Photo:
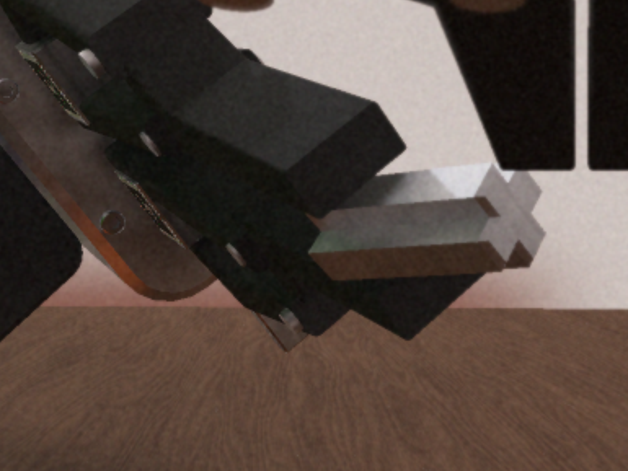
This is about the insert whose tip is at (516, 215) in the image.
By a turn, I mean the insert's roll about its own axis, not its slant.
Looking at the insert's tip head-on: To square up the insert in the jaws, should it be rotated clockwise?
Yes
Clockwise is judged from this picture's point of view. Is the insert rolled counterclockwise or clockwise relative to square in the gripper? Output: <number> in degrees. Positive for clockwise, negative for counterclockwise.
-8
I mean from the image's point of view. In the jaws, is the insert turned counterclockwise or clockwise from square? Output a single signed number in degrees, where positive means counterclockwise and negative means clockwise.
8
